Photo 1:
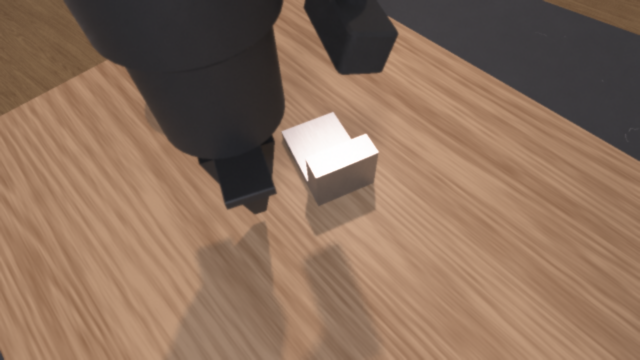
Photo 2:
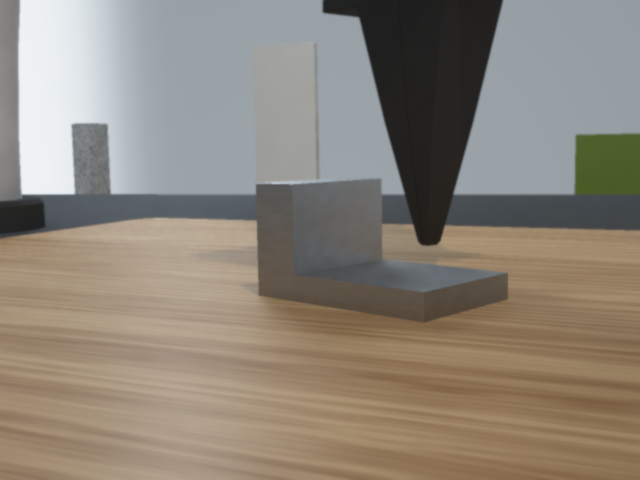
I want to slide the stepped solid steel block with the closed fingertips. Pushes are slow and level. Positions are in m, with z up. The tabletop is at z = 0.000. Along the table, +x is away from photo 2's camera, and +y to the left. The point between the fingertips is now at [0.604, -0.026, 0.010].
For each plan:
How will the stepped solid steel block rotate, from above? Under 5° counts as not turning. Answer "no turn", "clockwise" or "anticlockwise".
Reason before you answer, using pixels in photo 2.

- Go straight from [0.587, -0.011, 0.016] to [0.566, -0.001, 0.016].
Center of mass: [352, 255]
Path: [397, 235] to [375, 242]
The line of the push goes through the center of mass.
That leaves almost no lever to turn it.
Answer: no turn
